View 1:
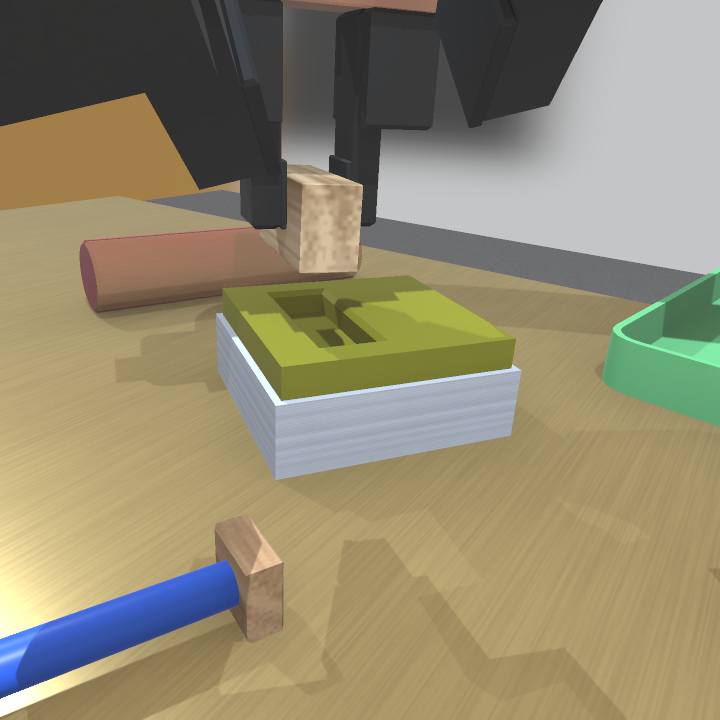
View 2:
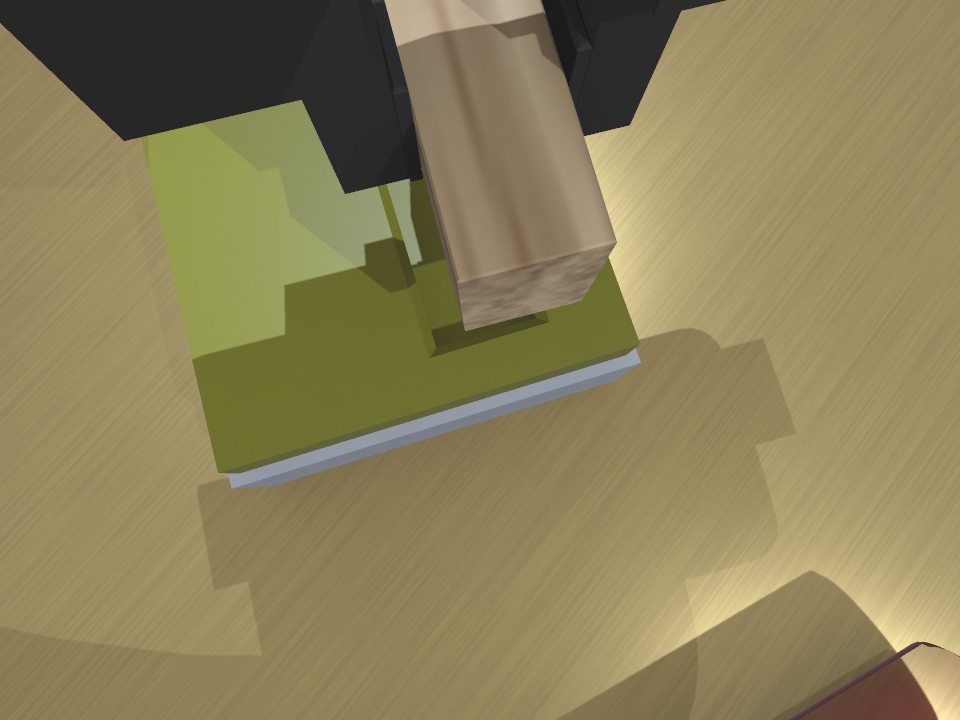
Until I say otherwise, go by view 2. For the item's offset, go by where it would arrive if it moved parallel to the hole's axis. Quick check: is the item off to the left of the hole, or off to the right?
It's off to the right.
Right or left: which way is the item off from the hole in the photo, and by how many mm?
Right, 4.9 mm
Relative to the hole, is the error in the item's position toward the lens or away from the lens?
Toward the lens
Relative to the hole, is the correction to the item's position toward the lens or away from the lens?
Away from the lens
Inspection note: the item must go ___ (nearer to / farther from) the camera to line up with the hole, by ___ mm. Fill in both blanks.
Farther from, 2.4 mm
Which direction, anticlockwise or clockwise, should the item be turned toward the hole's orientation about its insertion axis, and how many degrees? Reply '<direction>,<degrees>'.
anticlockwise,2.5
